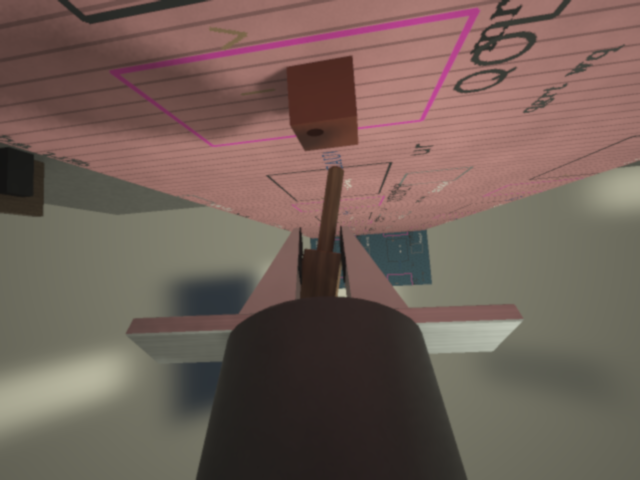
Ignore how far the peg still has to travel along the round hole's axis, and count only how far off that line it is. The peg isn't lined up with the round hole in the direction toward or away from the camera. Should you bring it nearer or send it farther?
Nearer
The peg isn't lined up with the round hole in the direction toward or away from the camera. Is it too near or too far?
Too far
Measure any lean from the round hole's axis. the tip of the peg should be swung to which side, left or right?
left
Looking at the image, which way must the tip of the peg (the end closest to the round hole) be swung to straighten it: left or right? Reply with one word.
left
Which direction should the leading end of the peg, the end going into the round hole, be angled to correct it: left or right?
left
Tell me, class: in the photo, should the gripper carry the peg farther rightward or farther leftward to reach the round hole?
It should carry it farther leftward.
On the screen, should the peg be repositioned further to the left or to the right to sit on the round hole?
It should be repositioned further to the left.
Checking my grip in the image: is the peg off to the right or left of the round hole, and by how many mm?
Right, 8.8 mm
